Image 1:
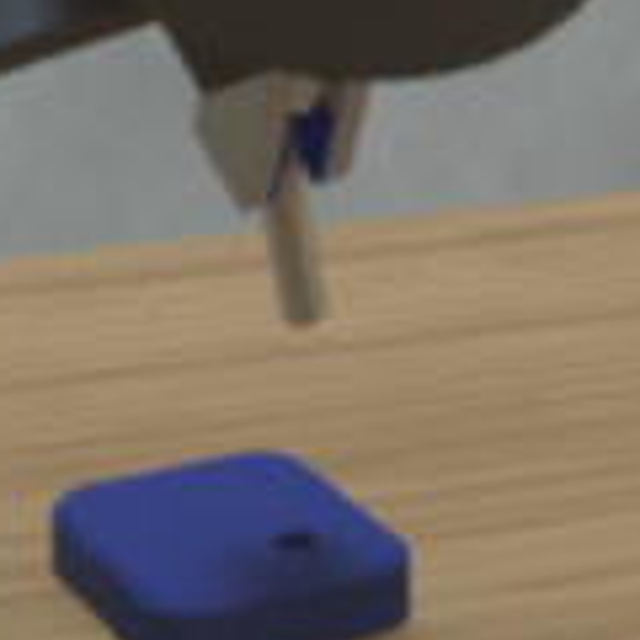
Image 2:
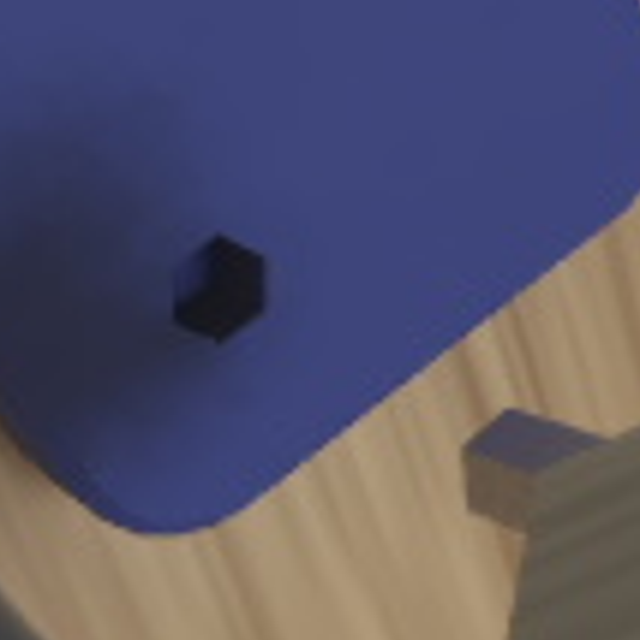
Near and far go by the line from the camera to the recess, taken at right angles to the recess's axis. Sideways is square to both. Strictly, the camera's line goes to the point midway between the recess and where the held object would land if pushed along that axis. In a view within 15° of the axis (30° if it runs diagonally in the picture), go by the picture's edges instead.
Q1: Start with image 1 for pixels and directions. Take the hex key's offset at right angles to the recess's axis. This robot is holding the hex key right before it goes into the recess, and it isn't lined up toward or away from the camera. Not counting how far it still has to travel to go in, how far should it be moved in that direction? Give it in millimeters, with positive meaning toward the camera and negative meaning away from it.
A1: +1.0 mm
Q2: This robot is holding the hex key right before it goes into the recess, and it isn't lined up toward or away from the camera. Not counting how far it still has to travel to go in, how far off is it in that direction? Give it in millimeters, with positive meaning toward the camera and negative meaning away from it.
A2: -1.0 mm
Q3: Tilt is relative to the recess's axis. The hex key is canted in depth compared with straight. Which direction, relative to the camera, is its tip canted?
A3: Away from the camera
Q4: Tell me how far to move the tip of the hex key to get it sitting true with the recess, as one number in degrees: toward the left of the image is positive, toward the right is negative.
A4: 10°
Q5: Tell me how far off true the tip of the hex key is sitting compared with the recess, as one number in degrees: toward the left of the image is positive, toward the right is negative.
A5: -10°
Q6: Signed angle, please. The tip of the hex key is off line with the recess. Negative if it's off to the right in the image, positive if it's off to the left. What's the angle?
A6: -10°
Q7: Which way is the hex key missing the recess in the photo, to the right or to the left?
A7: It's missing it to the right.
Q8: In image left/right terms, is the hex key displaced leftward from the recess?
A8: No
